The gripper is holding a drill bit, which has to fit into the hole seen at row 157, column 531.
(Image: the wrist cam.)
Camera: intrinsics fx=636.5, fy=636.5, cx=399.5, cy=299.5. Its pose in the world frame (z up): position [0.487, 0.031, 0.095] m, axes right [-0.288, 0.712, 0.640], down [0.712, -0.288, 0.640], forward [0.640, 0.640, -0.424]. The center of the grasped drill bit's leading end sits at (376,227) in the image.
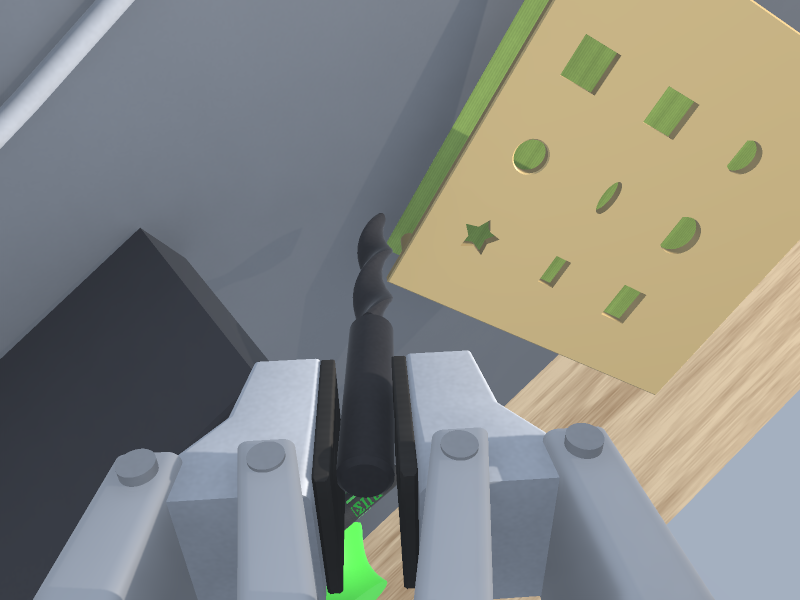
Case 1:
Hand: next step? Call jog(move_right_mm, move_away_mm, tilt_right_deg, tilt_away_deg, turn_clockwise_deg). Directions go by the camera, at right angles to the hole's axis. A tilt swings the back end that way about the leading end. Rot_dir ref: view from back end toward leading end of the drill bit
jog(41.3, 0.1, 2, 1, 0)
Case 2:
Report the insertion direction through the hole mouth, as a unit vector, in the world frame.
[0.18, 0.65, -0.74]
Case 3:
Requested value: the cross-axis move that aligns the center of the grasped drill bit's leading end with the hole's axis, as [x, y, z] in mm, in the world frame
[-23.9, 27.9, 18.9]
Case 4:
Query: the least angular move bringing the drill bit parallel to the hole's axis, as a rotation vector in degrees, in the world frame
[-3, 0, -1]
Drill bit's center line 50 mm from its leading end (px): (370,347)
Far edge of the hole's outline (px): (535,172)
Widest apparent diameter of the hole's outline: 36 px
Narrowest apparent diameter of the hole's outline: 32 px
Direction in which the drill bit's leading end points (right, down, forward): [-0.01, -0.53, 0.85]
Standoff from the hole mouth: 8.8 mm
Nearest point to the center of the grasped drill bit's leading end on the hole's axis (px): (539,169)
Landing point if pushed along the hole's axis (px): (375,212)
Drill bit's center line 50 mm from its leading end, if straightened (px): (383,348)
